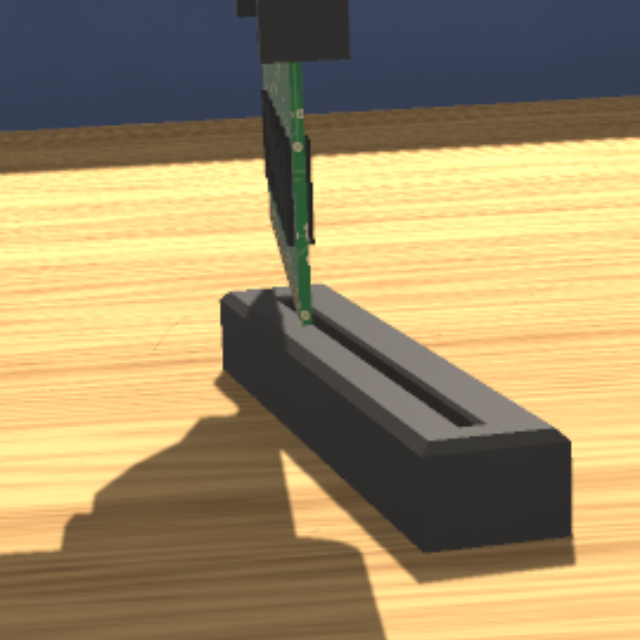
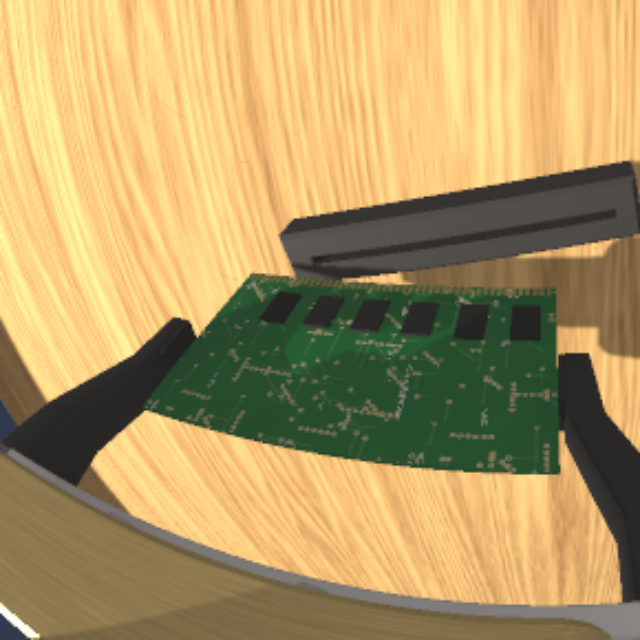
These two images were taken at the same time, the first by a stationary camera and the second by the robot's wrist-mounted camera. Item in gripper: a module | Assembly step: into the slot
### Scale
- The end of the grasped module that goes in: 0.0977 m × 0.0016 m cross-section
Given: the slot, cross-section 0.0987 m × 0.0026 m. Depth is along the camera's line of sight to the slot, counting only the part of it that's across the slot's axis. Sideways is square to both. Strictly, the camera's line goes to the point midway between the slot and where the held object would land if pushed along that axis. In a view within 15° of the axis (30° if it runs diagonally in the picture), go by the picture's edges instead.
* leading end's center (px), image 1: (288, 264)
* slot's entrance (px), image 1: (364, 351)
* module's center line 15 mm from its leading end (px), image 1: (283, 167)
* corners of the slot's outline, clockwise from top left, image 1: (278, 298), (294, 296), (477, 421), (457, 423)
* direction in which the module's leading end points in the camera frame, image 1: [0.05, 0.97, 0.24]
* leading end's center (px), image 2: (390, 285)
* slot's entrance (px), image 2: (453, 241)
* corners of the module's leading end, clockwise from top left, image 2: (258, 273), (547, 287), (547, 292), (259, 277)
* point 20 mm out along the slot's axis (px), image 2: (441, 278)
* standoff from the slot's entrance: 10 mm
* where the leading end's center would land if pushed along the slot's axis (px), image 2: (399, 267)
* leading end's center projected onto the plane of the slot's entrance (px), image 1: (291, 331)

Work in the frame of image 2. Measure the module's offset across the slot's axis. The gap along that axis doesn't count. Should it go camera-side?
Yes.

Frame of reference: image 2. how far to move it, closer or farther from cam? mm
closer, 17 mm

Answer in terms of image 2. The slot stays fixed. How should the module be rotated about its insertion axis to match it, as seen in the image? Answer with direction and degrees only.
counterclockwise 11.1 degrees

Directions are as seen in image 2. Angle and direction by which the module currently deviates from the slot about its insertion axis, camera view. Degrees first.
11.1° clockwise

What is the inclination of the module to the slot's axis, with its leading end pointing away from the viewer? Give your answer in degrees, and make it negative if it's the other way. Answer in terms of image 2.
0.0

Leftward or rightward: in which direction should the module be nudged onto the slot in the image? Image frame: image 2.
Rightward
